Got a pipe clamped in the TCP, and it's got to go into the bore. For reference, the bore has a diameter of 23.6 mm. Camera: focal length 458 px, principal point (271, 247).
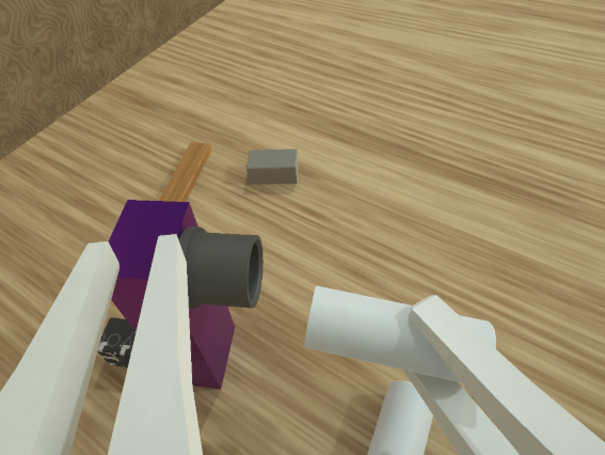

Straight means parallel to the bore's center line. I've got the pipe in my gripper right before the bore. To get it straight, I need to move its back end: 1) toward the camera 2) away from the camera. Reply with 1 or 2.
1
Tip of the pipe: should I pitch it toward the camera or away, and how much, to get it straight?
Away, 3°
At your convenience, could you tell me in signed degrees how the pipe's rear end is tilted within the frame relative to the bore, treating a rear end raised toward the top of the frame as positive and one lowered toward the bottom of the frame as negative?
-8°
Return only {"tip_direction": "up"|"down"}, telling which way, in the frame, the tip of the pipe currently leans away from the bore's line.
{"tip_direction": "up"}
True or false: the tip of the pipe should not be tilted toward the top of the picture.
True
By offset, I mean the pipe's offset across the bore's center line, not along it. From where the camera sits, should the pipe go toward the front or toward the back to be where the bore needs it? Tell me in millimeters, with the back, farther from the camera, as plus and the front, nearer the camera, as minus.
+8.4 mm
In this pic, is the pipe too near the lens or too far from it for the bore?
Too near
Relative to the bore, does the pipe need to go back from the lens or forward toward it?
Back from the lens, 8.4 mm.
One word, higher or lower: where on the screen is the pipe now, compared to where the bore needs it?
lower
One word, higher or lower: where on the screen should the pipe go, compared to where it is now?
higher
